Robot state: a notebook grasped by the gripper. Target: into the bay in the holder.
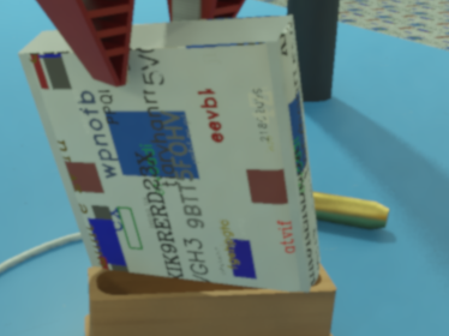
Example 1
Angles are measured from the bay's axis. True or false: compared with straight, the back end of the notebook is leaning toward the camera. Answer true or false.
true

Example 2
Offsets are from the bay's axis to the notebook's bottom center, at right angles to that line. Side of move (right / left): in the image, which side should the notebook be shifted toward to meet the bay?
Right

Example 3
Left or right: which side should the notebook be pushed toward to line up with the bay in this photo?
right

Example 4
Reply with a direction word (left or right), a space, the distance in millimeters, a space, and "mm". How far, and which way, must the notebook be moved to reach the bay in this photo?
right 3.1 mm

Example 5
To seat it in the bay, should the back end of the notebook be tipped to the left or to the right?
right

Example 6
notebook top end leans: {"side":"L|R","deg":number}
{"side":"L","deg":12}

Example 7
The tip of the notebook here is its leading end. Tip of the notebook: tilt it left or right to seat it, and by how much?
Left by 12°

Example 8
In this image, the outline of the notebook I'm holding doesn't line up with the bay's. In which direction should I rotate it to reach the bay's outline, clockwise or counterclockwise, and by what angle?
Counterclockwise, 31°.

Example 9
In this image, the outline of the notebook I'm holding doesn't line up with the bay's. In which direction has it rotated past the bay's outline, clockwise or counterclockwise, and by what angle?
Clockwise, 31°.

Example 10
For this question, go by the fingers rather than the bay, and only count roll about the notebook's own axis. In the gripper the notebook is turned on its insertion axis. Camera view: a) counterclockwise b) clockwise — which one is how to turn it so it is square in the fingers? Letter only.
b

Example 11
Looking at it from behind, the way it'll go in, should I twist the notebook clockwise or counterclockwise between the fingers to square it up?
clockwise

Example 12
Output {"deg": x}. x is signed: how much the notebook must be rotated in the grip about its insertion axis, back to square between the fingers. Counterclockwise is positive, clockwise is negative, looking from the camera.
{"deg": -27}

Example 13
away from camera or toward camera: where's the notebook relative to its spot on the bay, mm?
toward camera, 8.0 mm

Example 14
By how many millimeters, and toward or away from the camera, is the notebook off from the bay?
8.0 mm toward the camera.
